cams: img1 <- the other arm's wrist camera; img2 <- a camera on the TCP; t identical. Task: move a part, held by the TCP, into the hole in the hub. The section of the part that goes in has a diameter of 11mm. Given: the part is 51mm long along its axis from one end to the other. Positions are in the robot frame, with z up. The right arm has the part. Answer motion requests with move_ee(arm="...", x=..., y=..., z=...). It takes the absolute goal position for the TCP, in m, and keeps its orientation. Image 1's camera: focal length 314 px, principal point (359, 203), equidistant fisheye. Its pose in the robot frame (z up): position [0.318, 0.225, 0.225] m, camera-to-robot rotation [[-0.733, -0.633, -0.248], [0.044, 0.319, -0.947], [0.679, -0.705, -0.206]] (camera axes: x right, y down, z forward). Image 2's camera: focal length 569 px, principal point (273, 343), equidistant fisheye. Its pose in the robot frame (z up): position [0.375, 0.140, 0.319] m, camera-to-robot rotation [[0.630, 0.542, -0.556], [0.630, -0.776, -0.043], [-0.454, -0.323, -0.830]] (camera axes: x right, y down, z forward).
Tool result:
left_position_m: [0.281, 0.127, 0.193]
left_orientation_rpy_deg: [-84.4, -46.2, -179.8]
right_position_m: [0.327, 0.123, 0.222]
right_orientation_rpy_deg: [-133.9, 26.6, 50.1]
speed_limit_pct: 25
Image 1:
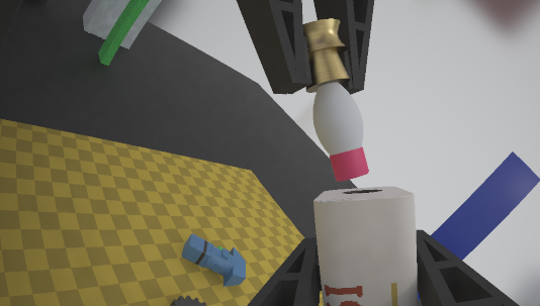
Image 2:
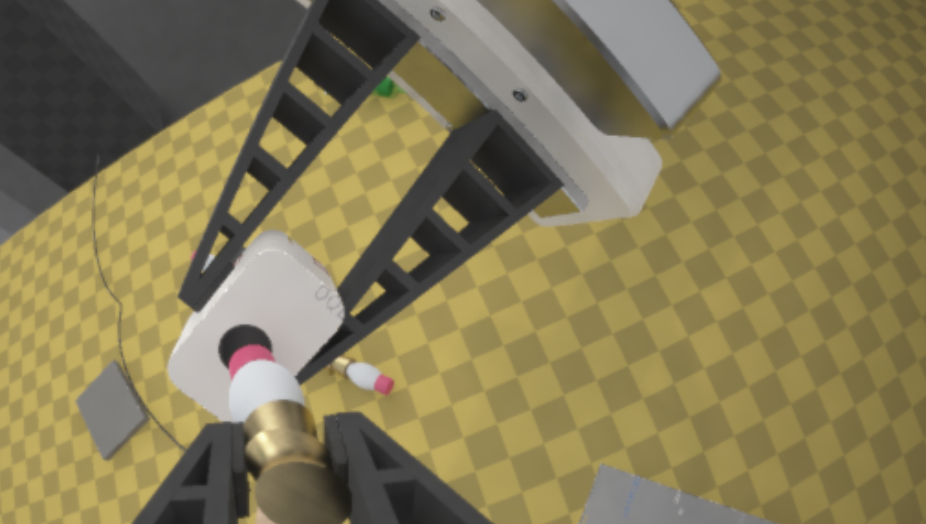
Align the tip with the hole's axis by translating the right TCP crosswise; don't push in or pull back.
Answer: move_ee(arm="right", x=0.325, y=0.124, z=0.224)

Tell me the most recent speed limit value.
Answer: 25%
